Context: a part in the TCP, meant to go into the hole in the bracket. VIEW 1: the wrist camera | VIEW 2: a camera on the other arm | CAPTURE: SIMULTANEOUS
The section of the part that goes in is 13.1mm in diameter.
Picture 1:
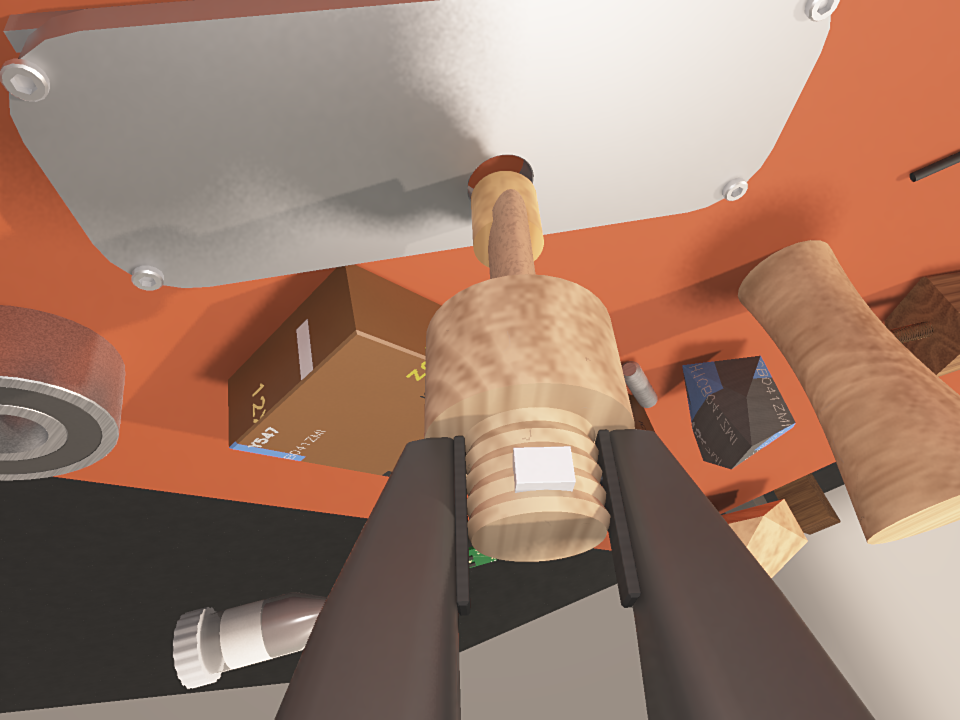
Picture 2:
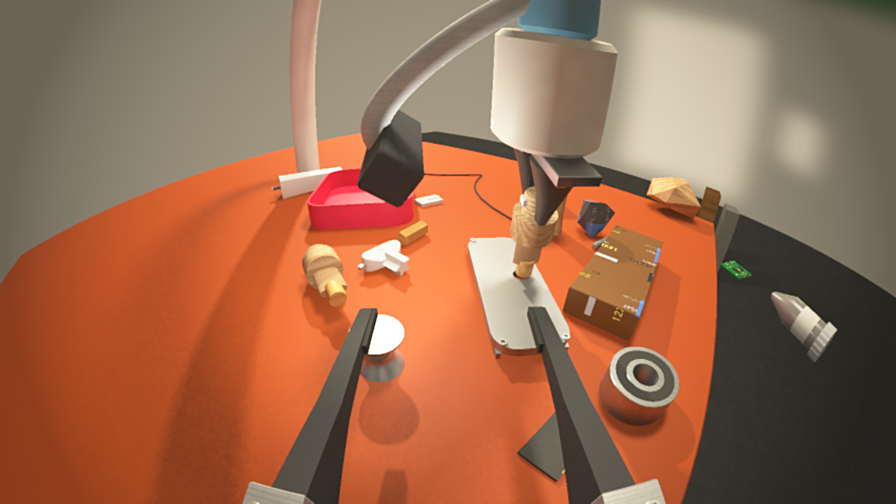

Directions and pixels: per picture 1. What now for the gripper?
Swing the part's back end 10° right and 6° away from the camera, pivoting on its tip. Move the part 1 mm towards the camera. Then push it straight in.
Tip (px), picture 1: (503, 197)
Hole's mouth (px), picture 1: (500, 184)
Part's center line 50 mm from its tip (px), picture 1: (525, 410)
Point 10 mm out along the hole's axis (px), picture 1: (514, 217)
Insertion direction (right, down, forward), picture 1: [-0.24, -0.80, 0.55]
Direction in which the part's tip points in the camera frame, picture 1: [-0.04, -0.79, 0.61]
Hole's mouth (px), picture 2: (521, 274)
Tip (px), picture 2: (523, 271)
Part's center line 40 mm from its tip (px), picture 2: (532, 230)
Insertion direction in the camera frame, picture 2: [-0.02, 0.87, 0.50]
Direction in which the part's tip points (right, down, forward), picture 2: [0.01, 0.75, 0.67]
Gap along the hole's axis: 2 mm
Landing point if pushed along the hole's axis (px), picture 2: (523, 274)
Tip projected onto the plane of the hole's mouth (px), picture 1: (500, 190)

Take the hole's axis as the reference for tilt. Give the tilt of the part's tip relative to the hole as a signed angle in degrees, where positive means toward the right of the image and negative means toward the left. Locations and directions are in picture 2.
-2°

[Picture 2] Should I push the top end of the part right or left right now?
Left

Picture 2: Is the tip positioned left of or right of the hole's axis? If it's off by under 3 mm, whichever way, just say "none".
none

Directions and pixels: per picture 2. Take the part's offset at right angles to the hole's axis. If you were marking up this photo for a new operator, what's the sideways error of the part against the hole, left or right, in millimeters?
Right, 1 mm
